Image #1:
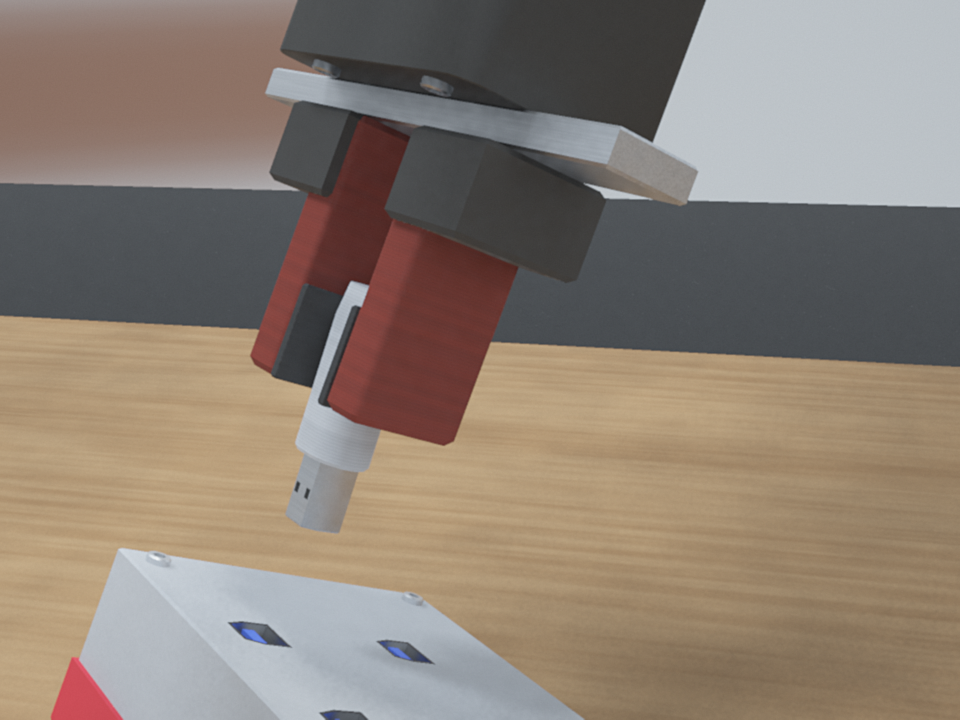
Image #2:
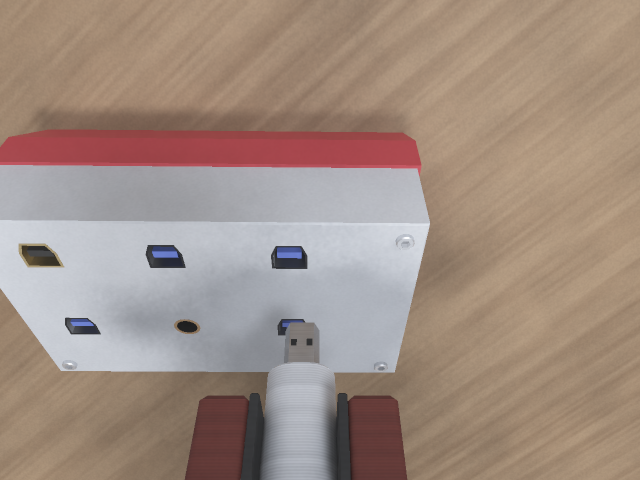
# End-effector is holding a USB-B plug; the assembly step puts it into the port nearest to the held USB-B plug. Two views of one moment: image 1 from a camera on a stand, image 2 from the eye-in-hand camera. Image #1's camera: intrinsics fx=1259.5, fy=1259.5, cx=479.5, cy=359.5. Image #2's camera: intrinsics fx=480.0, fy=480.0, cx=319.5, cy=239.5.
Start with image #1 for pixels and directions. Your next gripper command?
Tilt the USB-B plug's rear end 2° right, pivoting on its tip. Move the USB-B plug 2 mm left and 6 mm to the near side. Then guide it straight in.
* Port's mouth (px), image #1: [257, 633]
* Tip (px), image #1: [310, 523]
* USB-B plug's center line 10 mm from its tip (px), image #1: [327, 469]
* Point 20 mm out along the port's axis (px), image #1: [297, 523]
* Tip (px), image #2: [302, 331]
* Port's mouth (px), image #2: [289, 257]
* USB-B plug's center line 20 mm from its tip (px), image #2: [300, 409]
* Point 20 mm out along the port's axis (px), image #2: [285, 321]
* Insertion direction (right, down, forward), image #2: [0.00, -0.71, 0.70]
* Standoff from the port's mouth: 19 mm
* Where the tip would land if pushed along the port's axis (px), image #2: [304, 270]
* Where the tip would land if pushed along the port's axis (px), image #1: [272, 626]
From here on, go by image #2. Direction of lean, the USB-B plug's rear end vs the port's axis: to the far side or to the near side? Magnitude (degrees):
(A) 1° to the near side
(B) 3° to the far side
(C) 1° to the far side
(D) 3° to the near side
D
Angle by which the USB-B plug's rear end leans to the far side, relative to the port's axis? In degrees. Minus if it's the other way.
-3
